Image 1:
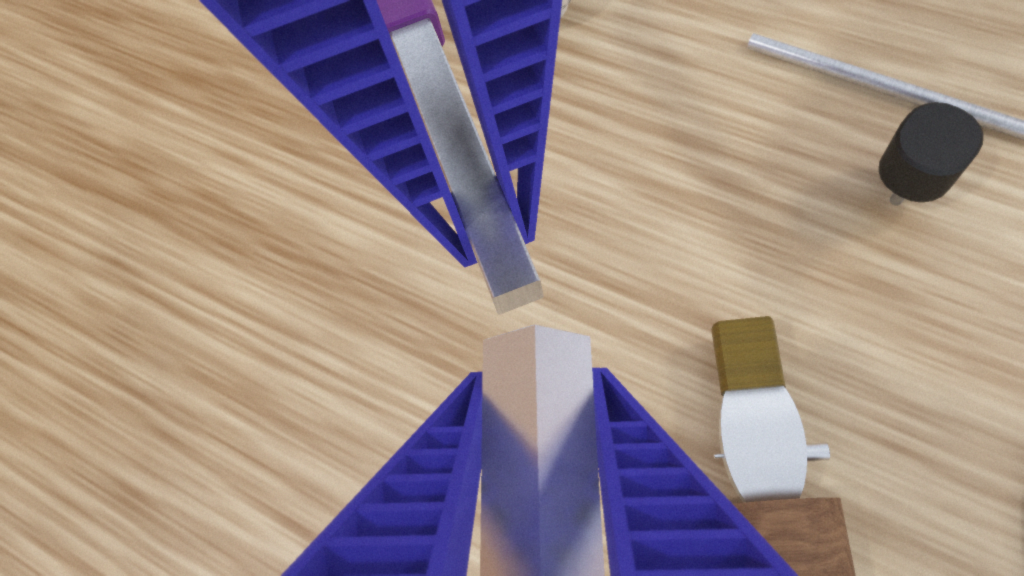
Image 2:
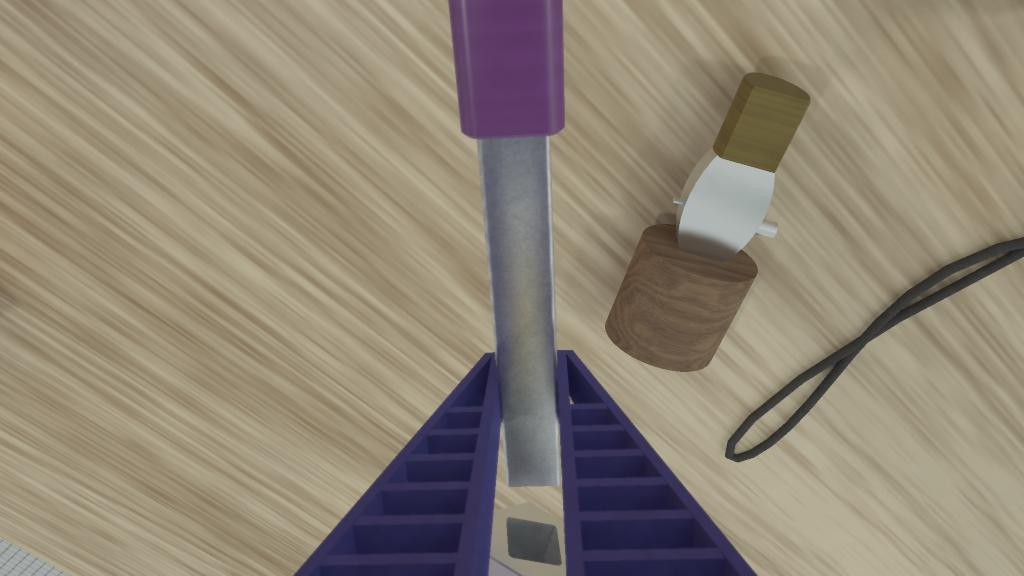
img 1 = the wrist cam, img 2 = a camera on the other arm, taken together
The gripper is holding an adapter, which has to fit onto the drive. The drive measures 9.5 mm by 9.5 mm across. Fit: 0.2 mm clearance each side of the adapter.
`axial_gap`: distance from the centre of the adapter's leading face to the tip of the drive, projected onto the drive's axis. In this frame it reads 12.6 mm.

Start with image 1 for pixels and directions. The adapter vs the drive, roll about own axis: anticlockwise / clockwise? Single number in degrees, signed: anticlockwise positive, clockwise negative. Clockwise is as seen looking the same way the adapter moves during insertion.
-3
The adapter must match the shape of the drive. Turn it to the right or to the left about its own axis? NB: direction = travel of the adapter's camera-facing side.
Left
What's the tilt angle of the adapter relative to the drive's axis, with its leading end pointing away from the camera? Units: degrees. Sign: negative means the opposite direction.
+9
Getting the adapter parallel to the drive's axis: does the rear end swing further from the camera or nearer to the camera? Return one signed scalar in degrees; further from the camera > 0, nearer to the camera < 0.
+9
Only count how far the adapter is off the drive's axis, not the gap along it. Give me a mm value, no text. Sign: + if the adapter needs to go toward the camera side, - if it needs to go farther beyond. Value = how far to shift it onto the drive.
-6
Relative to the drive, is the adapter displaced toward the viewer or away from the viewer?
Toward the viewer
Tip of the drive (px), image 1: (518, 298)
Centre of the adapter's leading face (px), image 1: (537, 349)
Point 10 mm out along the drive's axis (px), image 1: (537, 345)
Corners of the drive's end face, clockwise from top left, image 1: (491, 298), (540, 279), (544, 297), (498, 315)
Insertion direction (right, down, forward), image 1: [-0.35, -0.86, 0.37]
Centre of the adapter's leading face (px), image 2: (533, 540)
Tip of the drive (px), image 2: (533, 465)
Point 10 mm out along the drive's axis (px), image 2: (535, 503)
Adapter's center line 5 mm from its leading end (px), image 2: (525, 560)
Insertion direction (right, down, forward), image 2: [-0.06, -0.83, -0.56]
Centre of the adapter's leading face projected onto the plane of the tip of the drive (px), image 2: (530, 493)
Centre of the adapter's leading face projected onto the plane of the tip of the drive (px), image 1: (512, 287)
